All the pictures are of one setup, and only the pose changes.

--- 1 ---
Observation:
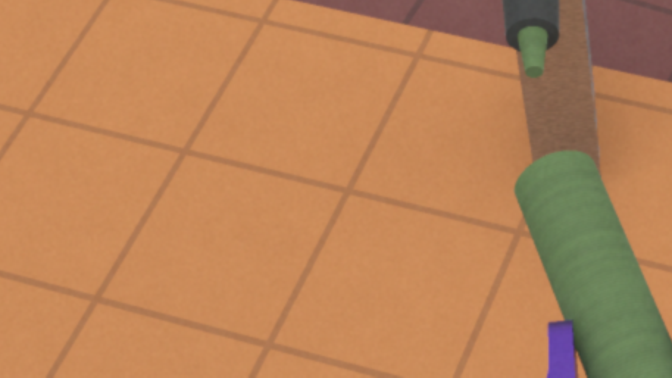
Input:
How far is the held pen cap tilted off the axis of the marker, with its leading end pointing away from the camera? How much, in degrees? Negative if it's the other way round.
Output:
0
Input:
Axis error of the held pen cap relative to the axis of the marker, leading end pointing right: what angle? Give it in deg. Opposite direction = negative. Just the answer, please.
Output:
-16
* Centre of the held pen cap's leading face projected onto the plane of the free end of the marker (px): (547, 57)
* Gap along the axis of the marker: 0.027 m

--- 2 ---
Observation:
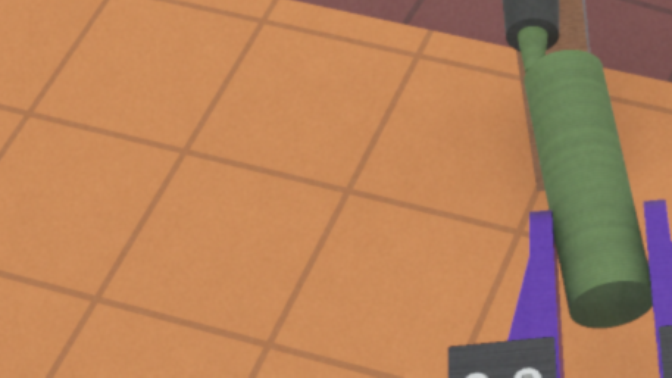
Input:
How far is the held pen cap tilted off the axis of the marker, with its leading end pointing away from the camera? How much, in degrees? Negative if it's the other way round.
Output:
-2
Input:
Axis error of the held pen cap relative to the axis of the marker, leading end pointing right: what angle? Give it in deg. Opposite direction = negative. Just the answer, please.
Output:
-7
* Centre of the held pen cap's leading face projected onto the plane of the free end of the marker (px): (563, 69)
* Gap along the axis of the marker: 0.001 m

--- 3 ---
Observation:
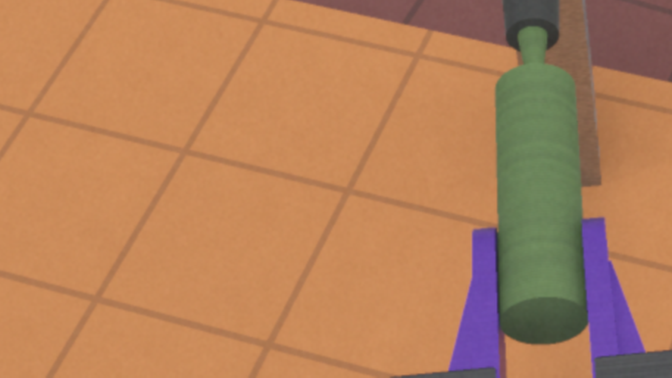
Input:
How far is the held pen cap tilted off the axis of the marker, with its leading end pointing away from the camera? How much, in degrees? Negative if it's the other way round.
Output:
0
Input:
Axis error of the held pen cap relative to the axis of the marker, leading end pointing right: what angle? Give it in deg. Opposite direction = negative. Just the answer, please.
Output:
0
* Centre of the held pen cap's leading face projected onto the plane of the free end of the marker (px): (534, 72)
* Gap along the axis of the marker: 0.004 m

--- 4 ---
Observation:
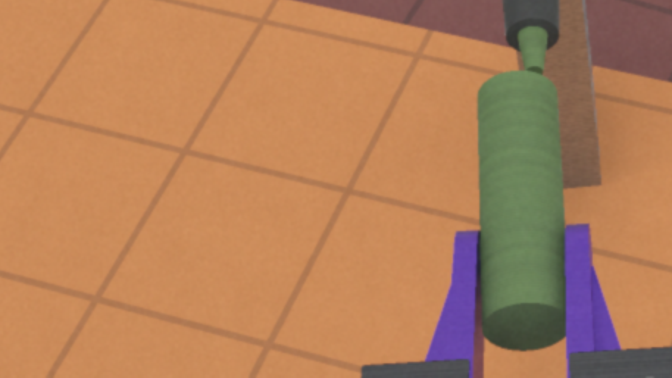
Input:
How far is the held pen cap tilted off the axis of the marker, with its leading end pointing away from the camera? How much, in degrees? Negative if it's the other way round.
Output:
0
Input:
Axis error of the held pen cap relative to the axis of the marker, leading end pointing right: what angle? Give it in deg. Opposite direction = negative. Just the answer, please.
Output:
0
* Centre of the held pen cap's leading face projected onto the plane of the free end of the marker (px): (516, 79)
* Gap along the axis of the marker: 0.004 m

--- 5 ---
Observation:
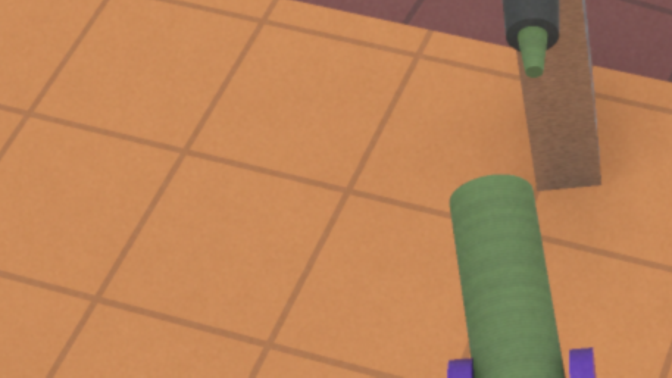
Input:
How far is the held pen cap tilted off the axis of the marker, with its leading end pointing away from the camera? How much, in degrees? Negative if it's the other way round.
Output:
-7
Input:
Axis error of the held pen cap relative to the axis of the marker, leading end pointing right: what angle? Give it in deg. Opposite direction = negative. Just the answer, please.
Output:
-6
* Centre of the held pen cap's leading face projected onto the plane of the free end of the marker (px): (487, 74)
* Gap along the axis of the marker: 0.027 m
